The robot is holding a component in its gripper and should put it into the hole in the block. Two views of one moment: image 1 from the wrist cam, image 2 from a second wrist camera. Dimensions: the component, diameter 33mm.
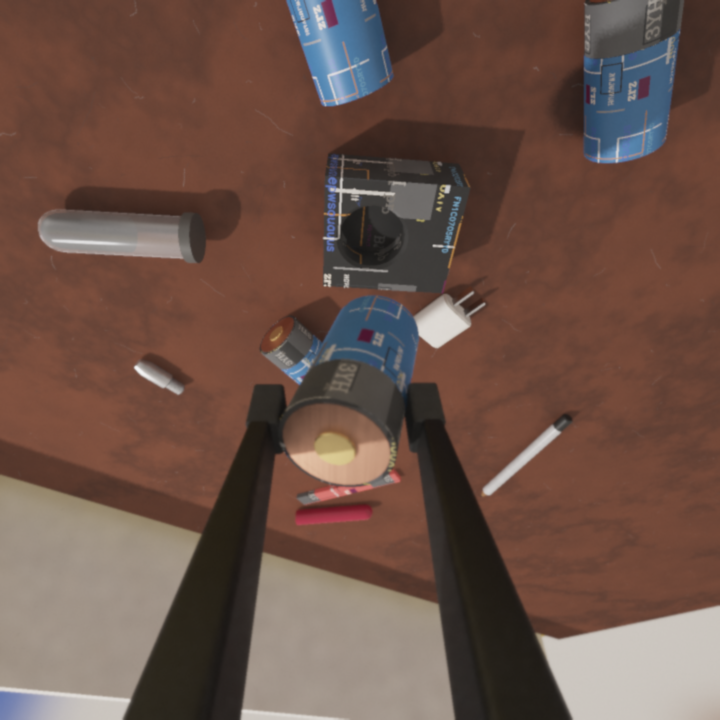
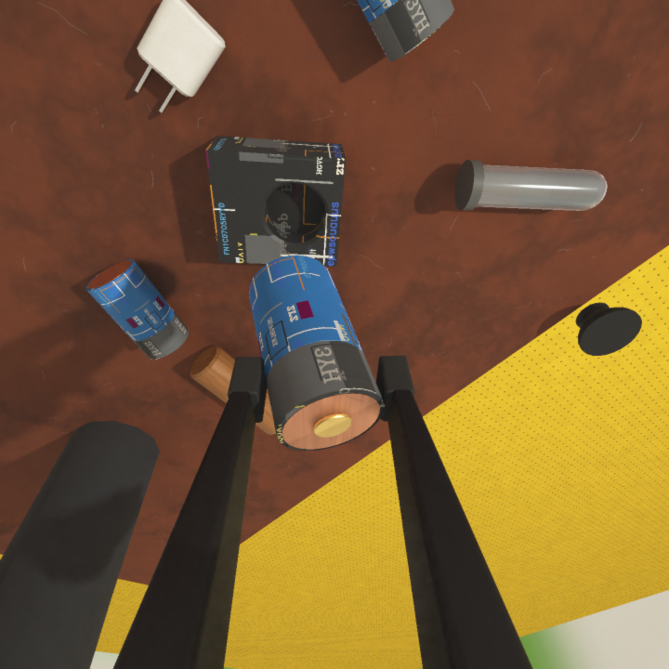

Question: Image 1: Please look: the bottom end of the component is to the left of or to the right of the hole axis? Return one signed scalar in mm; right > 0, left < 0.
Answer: -0.2
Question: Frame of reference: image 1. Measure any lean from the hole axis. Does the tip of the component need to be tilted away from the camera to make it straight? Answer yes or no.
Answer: no
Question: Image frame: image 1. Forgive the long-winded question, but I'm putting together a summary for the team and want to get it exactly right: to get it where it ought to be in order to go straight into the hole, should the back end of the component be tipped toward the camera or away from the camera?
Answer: Away
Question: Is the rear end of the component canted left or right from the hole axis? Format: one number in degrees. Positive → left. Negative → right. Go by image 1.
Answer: 12
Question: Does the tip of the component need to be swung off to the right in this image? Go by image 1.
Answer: No.
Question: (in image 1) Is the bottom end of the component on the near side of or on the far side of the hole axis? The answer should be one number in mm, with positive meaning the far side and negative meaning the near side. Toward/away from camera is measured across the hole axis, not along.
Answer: -0.2
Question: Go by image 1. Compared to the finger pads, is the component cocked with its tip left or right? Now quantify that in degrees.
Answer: 14° right
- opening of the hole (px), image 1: [372, 239]
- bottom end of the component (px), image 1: [376, 334]
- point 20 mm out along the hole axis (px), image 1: [373, 259]
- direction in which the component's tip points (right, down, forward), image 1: [0.21, -0.55, 0.81]
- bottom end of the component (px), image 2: [291, 289]
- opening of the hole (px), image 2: [295, 215]
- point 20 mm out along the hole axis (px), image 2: [294, 230]
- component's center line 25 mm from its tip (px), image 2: [305, 335]
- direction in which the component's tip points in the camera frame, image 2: [-0.27, -0.72, 0.64]
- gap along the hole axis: 75.6 mm
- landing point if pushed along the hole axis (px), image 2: [295, 216]
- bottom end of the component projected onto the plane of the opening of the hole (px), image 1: [371, 238]
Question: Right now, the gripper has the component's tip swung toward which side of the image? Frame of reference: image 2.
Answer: Left
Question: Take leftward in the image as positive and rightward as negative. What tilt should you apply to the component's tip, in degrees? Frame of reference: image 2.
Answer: -14°
